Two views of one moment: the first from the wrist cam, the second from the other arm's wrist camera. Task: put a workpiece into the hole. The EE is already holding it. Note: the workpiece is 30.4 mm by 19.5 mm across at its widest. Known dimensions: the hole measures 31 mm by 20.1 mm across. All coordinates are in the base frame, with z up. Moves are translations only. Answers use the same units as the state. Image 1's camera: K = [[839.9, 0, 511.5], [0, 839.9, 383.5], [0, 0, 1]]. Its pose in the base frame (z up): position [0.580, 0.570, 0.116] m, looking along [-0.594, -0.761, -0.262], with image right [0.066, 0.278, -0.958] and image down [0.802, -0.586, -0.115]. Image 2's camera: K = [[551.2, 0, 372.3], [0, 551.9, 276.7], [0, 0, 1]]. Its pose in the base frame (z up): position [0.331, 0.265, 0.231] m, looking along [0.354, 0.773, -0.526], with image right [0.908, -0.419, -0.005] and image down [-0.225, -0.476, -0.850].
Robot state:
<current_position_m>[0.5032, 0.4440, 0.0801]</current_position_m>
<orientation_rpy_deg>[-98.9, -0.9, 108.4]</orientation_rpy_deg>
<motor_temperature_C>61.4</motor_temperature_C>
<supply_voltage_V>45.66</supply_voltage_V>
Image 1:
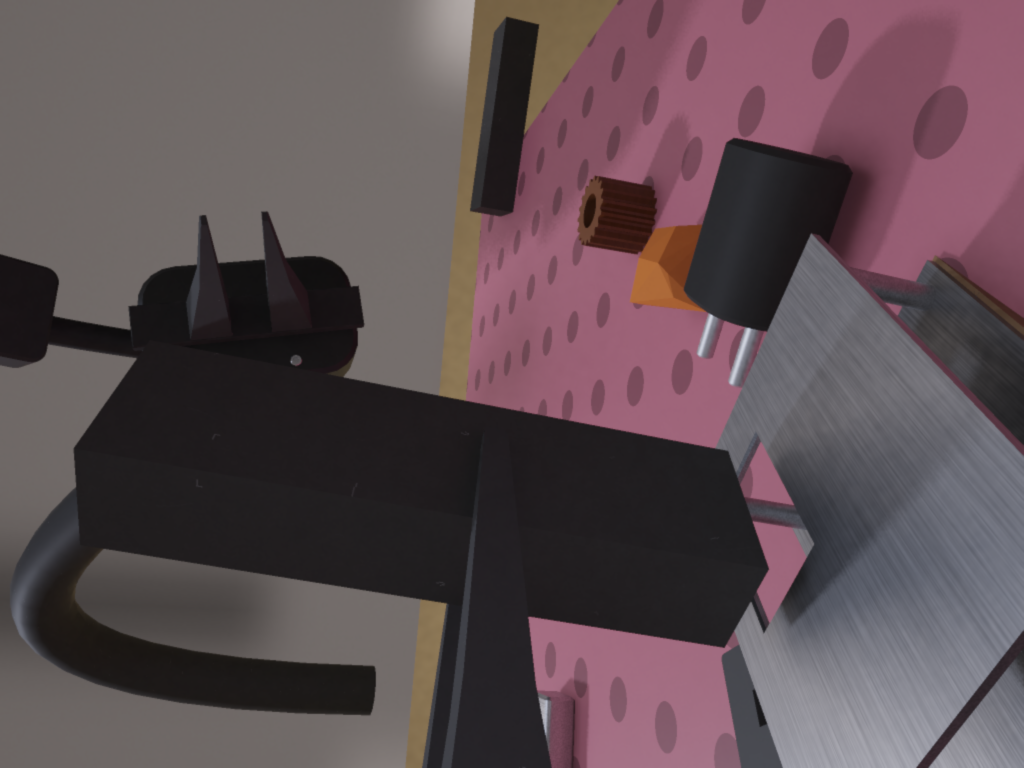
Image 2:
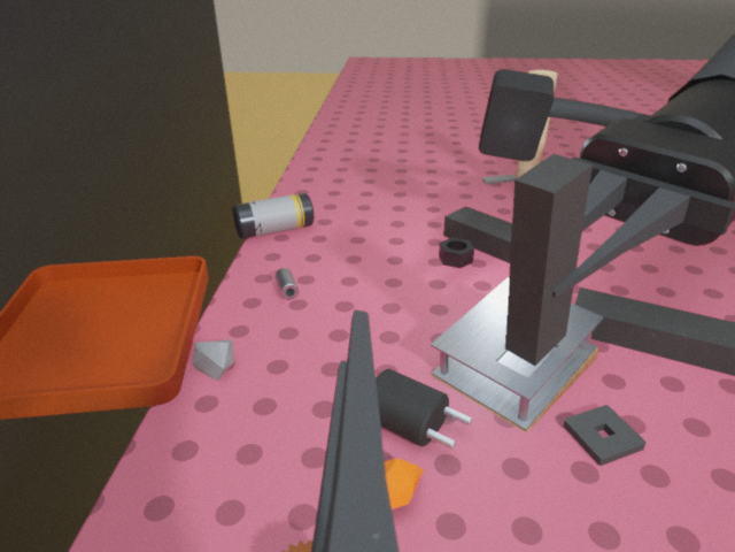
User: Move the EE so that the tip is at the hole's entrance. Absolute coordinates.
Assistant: [0.4996, 0.4450, 0.0729]

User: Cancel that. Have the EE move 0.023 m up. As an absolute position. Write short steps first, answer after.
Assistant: Now at [0.5032, 0.4440, 0.0801]
Move by [0.0000, 0.0000, 0.0230]
x: 0.5032 + 0.0000 = 0.5032
y: 0.4440 + 0.0000 = 0.4440
z: 0.0801 + 0.0230 = 0.1031
=> [0.5032, 0.4440, 0.1031]
